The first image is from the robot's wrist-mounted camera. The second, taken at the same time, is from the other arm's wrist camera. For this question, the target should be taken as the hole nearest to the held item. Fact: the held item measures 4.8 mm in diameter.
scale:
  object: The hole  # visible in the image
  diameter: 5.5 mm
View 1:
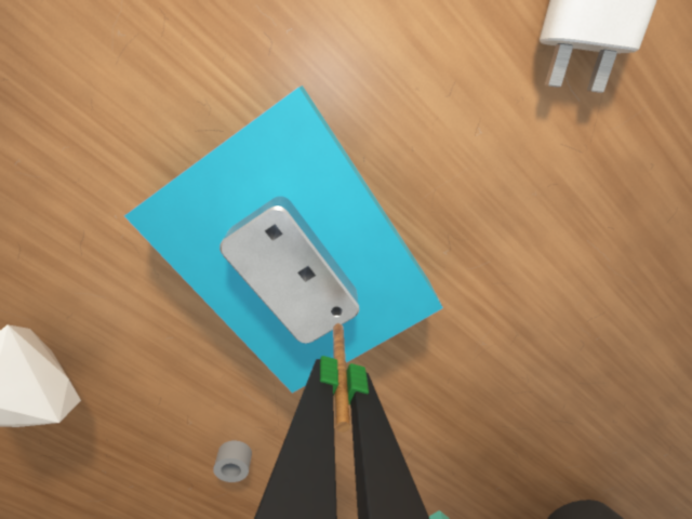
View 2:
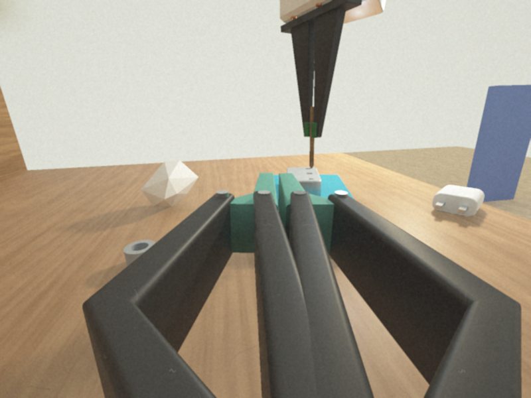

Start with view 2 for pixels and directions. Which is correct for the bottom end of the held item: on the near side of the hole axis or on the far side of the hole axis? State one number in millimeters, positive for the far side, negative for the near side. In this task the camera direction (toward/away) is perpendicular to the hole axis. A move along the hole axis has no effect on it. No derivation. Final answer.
-0.2
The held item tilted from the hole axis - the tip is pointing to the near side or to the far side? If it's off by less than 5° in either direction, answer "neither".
neither
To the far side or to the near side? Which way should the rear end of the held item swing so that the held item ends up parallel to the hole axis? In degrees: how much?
0°
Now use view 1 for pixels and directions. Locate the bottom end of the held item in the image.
(338, 324)
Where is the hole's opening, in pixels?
(336, 311)
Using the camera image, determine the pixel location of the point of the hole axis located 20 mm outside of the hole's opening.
(337, 335)
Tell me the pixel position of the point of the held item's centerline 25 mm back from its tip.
(339, 358)
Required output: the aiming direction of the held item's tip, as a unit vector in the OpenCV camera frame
[-0.04, -0.41, 0.91]
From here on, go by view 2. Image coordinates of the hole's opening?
(310, 178)
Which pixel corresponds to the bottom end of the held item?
(311, 168)
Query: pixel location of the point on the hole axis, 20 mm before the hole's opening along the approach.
(311, 159)
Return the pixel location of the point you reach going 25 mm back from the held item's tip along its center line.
(312, 143)
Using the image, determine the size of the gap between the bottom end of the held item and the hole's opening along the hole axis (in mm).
11.5
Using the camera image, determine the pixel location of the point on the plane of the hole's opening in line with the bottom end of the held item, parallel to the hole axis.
(311, 178)
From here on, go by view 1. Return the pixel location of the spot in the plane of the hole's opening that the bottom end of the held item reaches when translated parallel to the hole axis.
(337, 311)
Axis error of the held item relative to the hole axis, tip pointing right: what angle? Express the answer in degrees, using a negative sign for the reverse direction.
0
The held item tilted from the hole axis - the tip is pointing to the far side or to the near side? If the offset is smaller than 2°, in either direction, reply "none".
none
